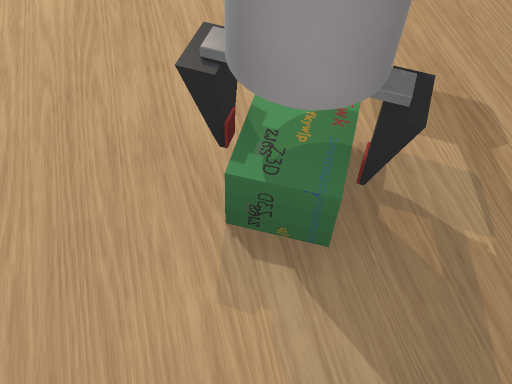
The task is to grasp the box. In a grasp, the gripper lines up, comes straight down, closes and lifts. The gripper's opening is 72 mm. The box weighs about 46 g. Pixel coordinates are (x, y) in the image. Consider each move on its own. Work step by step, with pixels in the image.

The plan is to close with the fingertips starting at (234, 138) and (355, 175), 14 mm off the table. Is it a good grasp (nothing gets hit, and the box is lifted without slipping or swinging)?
Way in: clear.
The fingers overlap it by 28 mm from their tips.
Width at the pads: 57 mm
Once gripped, the pads press on it about 5° from head-on.
Weight: about 46 g
Center of mass: (294, 156), 6 mm horizontally from the middle of where it's gripped
The pads can hold that.
Answer: Yes.

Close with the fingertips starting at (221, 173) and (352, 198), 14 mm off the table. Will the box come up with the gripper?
Way in: clear.
The fingers overlap it by 28 mm from their tips.
Width at the pads: 56 mm
Once gripped, the pads press on it head-on.
Weight: about 46 g
Center of mass: (294, 156), 15 mm horizontally from the middle of where it's gripped
The pads can hold that.
Answer: Yes

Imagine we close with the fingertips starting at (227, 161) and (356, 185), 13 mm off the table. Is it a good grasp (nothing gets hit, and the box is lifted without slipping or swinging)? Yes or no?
Way in: clear.
The fingers overlap it by 29 mm from their tips.
Width at the pads: 56 mm
Once gripped, the pads press on it head-on.
Weight: about 46 g
Center of mass: (294, 156), 6 mm horizontally from the middle of where it's gripped
The pads can hold that.
Answer: Yes

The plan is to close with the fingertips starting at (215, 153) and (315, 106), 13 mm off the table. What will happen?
Way in: clear.
The fingers overlap it by 29 mm from their tips.
They meet a corner or a slope.
That's too steep for friction to hold.
Answer: It slips out as the fingers close.

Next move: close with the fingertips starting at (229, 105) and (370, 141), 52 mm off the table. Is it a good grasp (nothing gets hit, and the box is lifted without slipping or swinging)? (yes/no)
Way in: clear.
Between the pads: nothing. They close 10 mm short of it.
Answer: no

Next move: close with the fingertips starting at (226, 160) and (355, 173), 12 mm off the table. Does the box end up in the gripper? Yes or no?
Way in: clear.
The fingers overlap it by 30 mm from their tips.
Width at the pads: 58 mm
Once gripped, the pads press on it about 10° from head-on.
Weight: about 46 g
Center of mass: (294, 156), 0 mm horizontally from the middle of where it's gripped
The pads can hold that.
Answer: Yes

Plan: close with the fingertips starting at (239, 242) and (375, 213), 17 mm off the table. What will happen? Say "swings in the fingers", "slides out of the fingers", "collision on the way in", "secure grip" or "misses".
Way in: clear.
The fingers overlap it by 25 mm from their tips.
They meet a corner or a slope.
That's too steep for friction to hold.
Answer: slides out of the fingers

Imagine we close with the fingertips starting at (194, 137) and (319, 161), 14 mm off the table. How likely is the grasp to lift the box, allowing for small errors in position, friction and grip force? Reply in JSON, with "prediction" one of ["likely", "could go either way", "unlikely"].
Way in: a finger hits the box at (329, 118).
Answer: {"prediction": "unlikely"}
